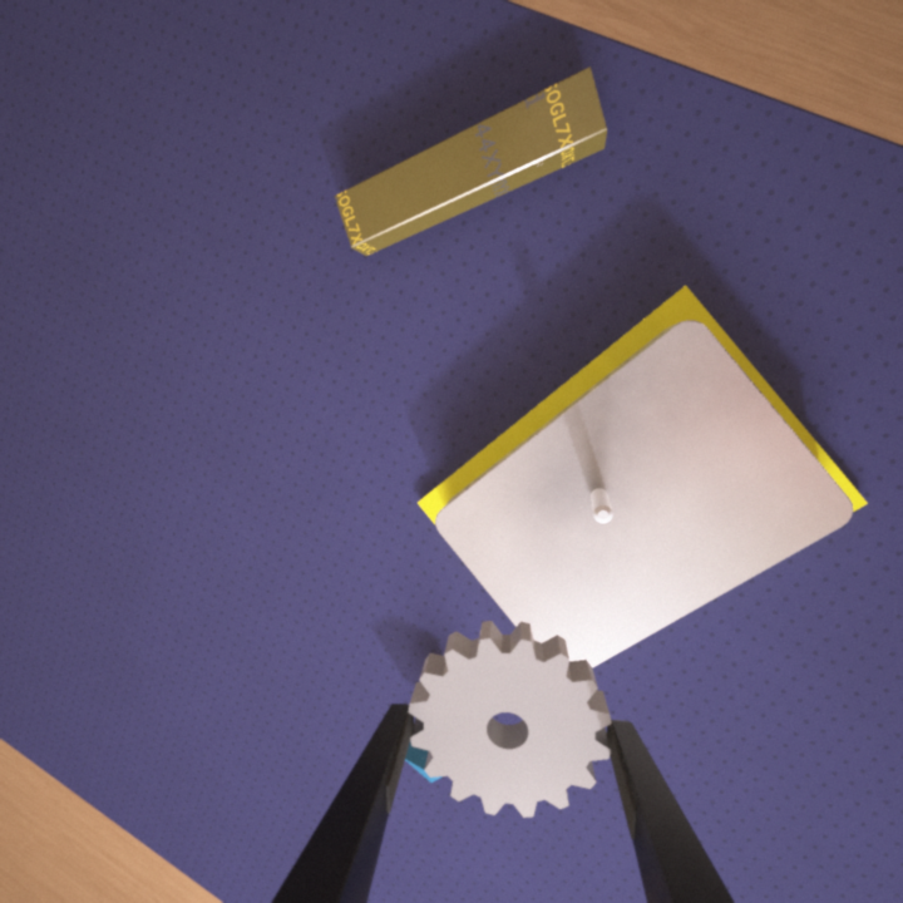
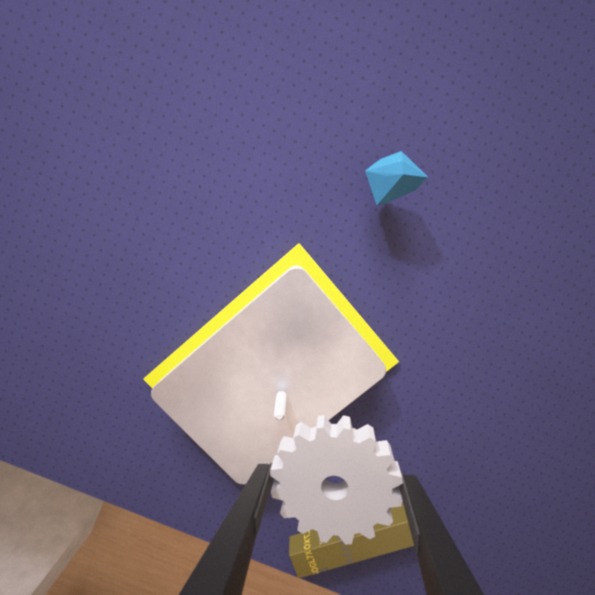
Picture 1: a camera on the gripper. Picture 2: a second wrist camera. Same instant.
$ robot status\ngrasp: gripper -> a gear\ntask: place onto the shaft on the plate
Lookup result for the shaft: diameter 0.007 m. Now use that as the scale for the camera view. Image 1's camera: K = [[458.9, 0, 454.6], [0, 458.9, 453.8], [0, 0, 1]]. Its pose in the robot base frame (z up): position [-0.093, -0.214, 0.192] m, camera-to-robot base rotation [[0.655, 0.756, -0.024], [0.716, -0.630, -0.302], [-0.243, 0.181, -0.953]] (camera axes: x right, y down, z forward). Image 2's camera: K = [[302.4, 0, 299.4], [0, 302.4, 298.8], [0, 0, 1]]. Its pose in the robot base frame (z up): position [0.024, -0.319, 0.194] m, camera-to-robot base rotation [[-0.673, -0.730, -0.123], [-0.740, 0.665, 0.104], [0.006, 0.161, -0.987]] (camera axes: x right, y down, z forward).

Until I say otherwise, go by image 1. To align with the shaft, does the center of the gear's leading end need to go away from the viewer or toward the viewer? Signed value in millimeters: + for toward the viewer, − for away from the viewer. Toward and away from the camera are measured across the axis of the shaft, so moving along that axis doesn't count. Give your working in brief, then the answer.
Image 1: leading end at [507, 707], shaft at [603, 515]
Image 2: leading end at [334, 472], shaft at [279, 416]
Let g be the gap along the axis, d the offset away from image 1's camera, and s the offset to the right in image 1
s ≈ -25.4 mm
In image 1 it looks 40.6 mm out along the axis: 0.31 g + 0.93 d + 0.21 s = 40.6
In image 2 it looks 16.5 mm out along the axis: 0.51 g - 0.85 d + 0.11 s = 16.5
Solving: g = 77.2 mm, d = 23.6 mm
=> +23.6
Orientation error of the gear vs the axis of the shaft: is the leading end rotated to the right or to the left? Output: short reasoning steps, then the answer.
Leading end at [507, 707]
10 mm back along its center line: [507, 740]
If it were straight, that would be at [501, 740]
The difference has a component of 5.9 px to the right
At about 4.72 px/mm, that's 5.9 / 4.72 = 1.3 mm
Its rear end leans asin(1.3 / 10) = 7° that way, so its leading end points to the left
=> Left
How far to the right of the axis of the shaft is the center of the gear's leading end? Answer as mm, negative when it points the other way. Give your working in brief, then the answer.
Leading end at [507, 707], shaft at [603, 515]
Gap along the axis ≈ 77.7 mm
Pushed straight on, it lands at [534, 569]
Its miss has a component of 67.9 px to the left
Scale that way ≈ 2.68 px/mm
Offset = 67.9 / 2.68 = 25.3 mm
=> -25.3
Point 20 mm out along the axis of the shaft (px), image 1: [607, 533]
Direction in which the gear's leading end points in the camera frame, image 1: [0.12, -0.17, 0.98]
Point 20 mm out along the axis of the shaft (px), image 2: [277, 436]
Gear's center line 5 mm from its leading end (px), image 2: [334, 482]
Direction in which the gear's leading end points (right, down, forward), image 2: [0.12, -0.17, 0.98]
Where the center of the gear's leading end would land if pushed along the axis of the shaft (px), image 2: [319, 379]
